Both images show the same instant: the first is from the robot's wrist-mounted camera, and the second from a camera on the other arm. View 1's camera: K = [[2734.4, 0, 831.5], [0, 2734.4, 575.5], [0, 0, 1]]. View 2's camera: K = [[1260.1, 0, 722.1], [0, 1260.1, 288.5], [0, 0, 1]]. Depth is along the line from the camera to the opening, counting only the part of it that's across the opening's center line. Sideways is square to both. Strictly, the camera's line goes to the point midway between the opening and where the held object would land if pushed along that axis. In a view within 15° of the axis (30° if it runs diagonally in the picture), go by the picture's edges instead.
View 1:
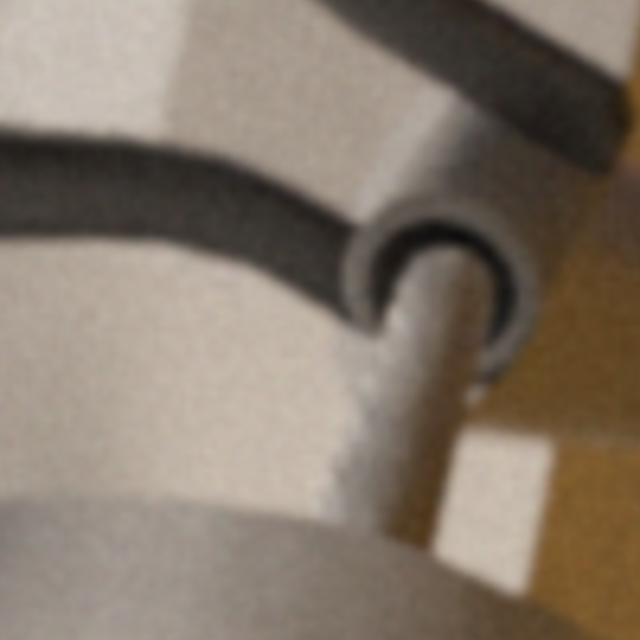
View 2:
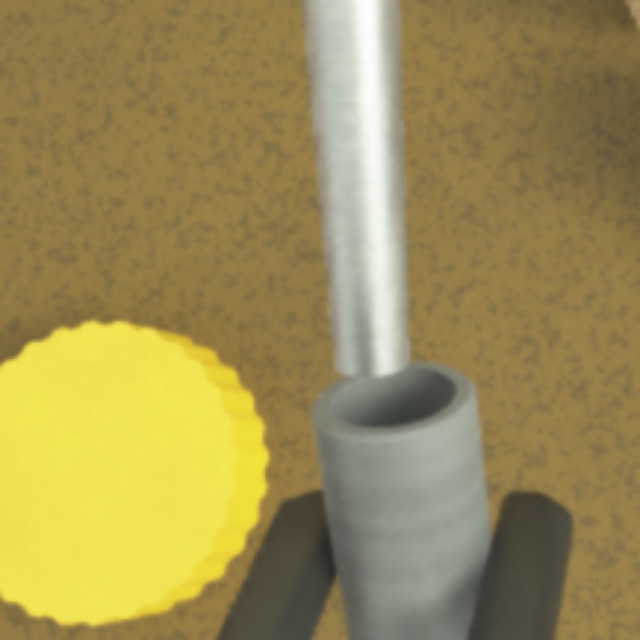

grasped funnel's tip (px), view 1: (448, 290)
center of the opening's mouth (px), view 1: (442, 290)
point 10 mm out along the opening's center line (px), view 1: (404, 352)
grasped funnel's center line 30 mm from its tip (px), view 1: (368, 551)
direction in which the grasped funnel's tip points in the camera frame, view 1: [0.02, -0.53, 0.85]
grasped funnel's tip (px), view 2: (372, 362)
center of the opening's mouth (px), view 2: (393, 396)
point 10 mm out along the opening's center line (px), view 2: (377, 275)
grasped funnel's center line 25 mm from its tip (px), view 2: (352, 25)
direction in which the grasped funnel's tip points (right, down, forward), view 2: [-0.03, 0.95, 0.32]
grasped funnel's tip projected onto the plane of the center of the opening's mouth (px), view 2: (376, 393)
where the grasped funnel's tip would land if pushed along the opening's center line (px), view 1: (458, 274)
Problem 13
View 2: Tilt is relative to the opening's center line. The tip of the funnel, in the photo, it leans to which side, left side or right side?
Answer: left
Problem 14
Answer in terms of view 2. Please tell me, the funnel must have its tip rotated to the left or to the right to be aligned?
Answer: To the right.
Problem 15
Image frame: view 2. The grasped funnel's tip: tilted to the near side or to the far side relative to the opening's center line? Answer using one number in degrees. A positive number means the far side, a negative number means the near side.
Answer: -5
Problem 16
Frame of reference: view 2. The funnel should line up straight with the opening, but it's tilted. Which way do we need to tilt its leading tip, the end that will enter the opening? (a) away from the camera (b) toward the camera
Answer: a
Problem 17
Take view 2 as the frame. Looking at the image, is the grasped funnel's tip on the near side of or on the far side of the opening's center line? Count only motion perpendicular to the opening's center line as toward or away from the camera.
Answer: far side
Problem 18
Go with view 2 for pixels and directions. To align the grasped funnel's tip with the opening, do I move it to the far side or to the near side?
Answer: near side
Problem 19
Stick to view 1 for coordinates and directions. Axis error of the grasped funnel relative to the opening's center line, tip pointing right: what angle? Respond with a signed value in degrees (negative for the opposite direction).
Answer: -6
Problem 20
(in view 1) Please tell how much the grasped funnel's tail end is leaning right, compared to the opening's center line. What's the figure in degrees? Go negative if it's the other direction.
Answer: 6
